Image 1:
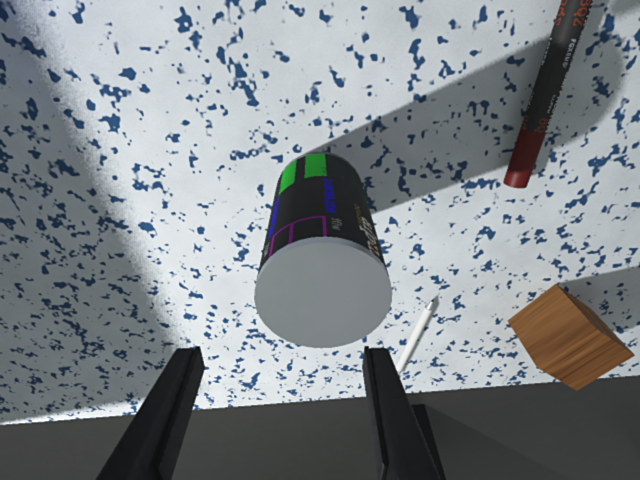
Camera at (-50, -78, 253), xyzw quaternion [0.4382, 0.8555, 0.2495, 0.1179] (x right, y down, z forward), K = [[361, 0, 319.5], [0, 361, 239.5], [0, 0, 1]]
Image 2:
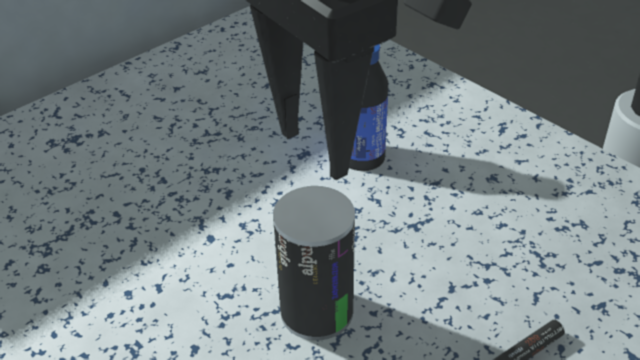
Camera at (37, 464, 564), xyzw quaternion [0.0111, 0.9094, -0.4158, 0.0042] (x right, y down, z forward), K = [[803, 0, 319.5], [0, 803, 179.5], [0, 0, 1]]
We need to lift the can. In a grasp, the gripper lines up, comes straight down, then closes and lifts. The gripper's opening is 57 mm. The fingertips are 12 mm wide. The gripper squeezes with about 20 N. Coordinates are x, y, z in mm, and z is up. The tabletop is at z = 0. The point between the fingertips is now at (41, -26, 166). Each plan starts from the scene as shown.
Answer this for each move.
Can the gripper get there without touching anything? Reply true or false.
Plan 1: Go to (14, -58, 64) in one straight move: false
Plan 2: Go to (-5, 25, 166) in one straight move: true
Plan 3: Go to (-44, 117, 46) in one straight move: false
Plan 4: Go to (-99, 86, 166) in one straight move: true
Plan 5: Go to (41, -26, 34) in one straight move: false
